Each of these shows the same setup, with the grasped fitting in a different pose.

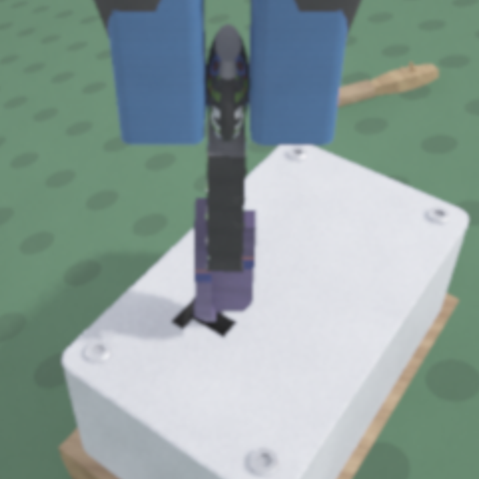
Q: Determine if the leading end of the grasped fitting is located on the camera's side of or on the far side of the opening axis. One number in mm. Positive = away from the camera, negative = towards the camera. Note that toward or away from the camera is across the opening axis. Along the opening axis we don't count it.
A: -2
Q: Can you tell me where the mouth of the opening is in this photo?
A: (208, 317)

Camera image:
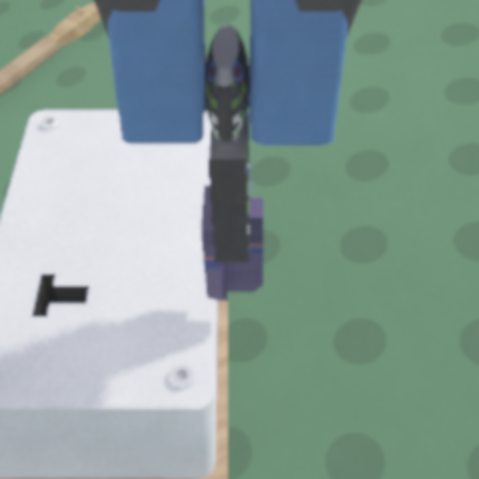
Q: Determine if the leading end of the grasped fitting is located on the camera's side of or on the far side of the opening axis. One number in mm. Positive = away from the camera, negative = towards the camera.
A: -10
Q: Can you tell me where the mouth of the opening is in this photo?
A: (62, 295)

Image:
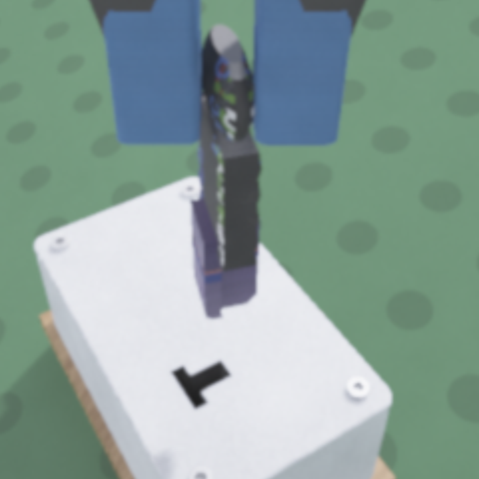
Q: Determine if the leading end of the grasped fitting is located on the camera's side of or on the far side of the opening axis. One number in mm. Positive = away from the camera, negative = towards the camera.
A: 1
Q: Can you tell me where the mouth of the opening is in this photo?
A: (204, 378)

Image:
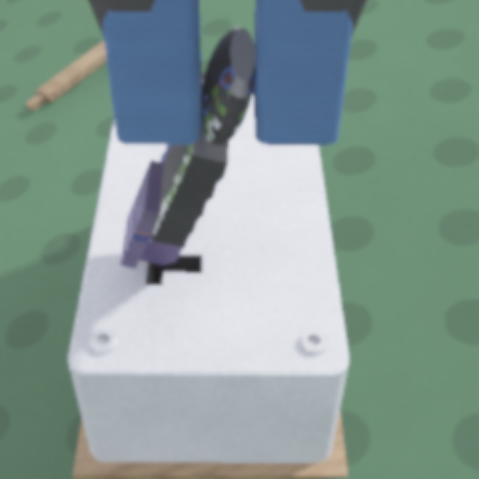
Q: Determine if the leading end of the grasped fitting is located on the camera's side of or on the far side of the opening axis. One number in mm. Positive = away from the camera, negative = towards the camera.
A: 1
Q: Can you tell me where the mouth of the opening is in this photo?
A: (175, 263)

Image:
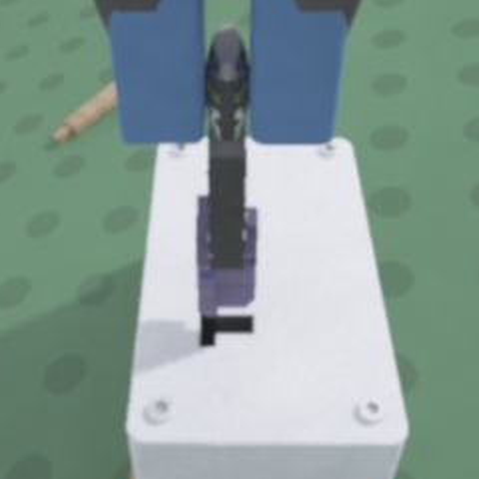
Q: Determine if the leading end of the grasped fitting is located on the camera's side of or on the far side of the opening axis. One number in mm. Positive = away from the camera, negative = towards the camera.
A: 0
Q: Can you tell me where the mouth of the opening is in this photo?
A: (226, 324)

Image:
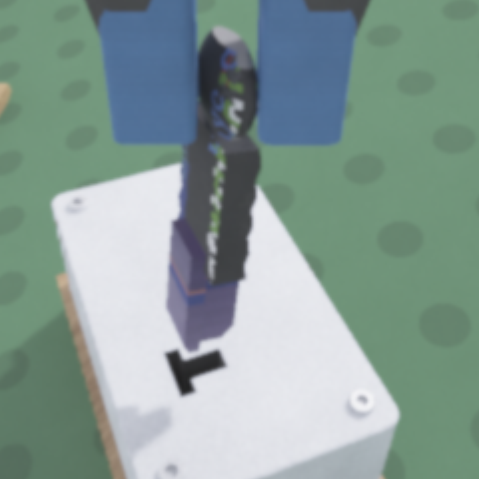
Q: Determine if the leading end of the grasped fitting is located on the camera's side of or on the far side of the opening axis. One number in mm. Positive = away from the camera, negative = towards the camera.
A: -2
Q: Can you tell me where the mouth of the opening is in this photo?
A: (197, 366)

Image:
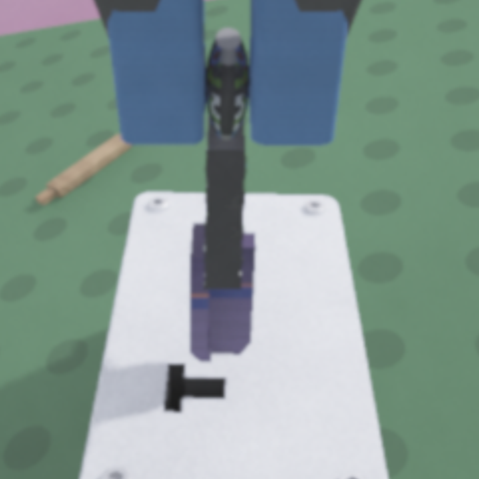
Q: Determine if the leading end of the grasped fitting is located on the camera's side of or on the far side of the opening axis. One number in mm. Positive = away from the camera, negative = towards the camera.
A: 3
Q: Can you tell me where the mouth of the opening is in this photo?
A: (195, 387)

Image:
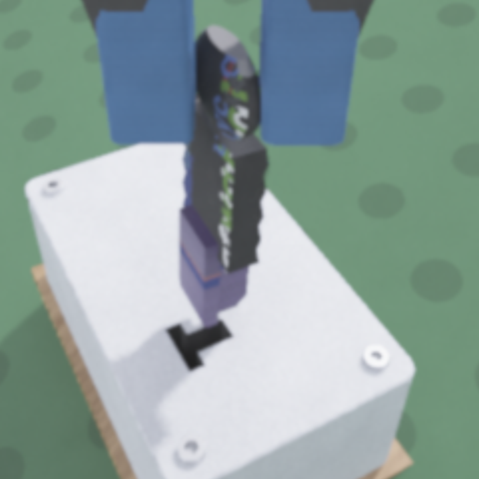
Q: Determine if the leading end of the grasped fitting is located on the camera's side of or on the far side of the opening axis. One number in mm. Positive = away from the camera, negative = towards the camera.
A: 4
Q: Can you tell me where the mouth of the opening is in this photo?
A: (202, 338)
